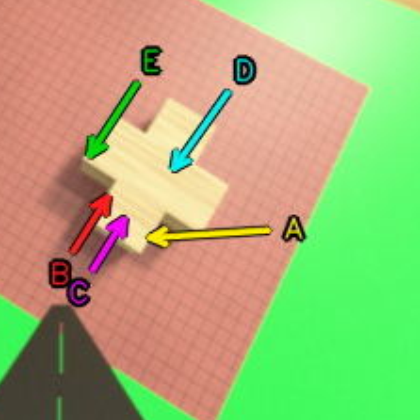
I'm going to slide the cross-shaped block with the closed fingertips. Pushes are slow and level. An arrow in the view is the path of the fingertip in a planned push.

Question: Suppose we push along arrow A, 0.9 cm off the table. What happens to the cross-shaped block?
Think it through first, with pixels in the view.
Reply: The push goes from (268, 230) to (150, 237).
In the view, it goes mostly left.
The center of mass is at (148, 177).
The push's line passes below the center of mass.
Pushing left, below the center of mass, turns it clockwise.
Answer: It slides, and turns clockwise by about 30° (seen from above).
